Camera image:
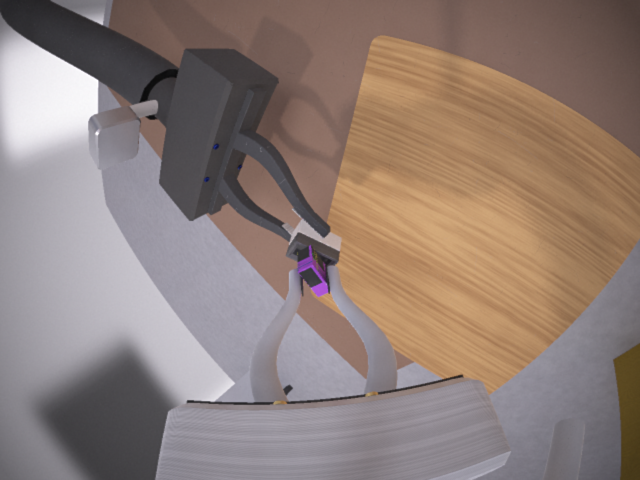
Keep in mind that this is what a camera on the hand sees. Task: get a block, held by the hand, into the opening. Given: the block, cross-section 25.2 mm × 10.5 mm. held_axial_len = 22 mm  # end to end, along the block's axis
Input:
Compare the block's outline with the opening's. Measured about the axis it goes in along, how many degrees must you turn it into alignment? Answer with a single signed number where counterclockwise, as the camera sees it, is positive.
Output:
+33 degrees
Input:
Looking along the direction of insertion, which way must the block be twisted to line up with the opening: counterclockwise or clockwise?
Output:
counterclockwise
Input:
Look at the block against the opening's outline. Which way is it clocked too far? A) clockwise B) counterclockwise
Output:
A
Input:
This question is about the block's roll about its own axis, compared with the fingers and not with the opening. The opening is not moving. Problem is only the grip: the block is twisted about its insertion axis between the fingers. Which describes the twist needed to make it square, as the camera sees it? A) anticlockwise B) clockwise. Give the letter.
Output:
B
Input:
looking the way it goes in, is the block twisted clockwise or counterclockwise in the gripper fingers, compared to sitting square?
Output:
counterclockwise
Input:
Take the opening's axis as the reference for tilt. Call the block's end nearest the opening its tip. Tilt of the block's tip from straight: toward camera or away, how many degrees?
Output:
Away, 13°
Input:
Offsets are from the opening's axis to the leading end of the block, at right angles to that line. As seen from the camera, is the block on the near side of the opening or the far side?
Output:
near
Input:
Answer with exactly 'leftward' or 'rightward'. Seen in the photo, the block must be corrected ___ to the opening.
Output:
leftward
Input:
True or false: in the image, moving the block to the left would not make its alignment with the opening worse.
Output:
True
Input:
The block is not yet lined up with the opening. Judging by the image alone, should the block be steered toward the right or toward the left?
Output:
Toward the left
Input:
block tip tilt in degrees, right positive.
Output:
-10
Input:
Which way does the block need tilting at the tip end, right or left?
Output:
Right
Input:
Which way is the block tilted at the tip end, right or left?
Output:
Left
